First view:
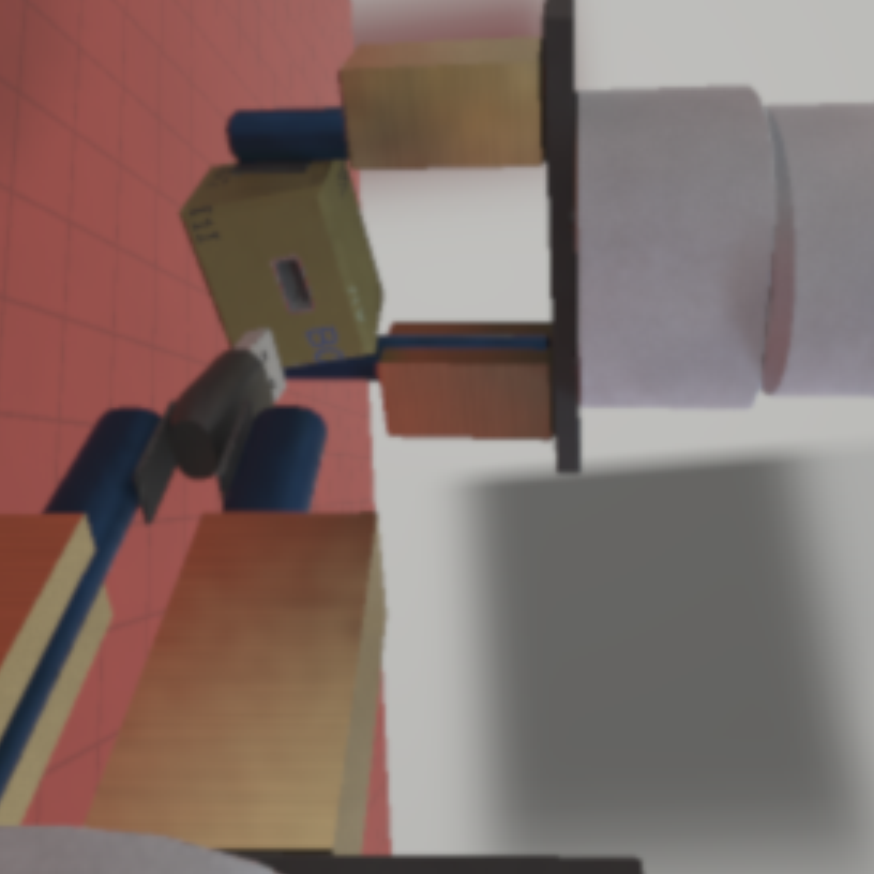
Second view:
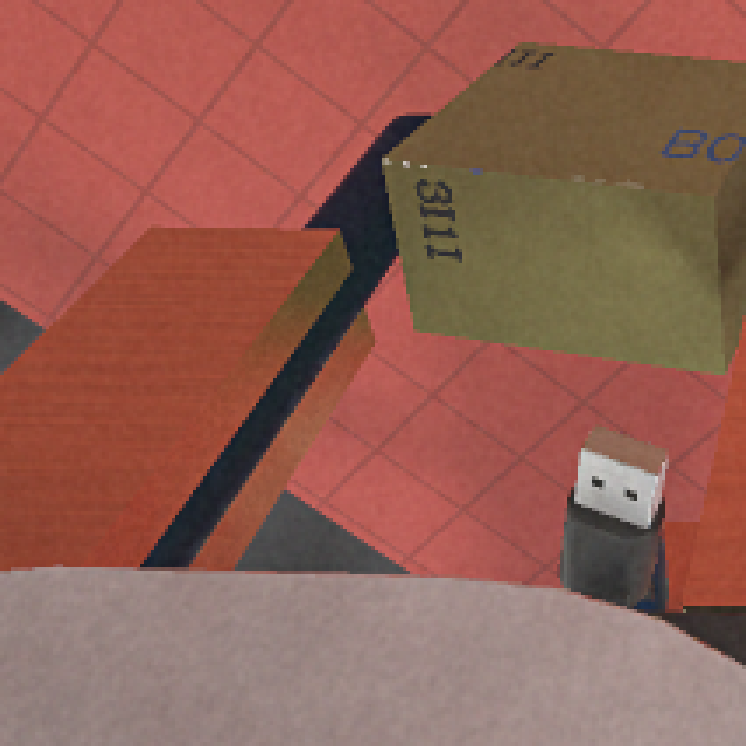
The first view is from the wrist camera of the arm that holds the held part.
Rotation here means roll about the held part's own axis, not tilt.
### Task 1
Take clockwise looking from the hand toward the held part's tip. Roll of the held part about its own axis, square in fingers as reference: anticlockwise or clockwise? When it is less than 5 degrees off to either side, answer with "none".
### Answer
anticlockwise
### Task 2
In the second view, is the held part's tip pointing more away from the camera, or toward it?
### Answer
toward
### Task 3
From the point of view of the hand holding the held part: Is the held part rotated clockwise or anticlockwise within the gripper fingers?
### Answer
anticlockwise
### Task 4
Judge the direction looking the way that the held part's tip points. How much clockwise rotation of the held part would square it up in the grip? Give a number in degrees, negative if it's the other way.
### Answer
+11
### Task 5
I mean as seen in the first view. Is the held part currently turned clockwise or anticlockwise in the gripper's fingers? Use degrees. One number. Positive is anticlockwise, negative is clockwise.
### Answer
+11
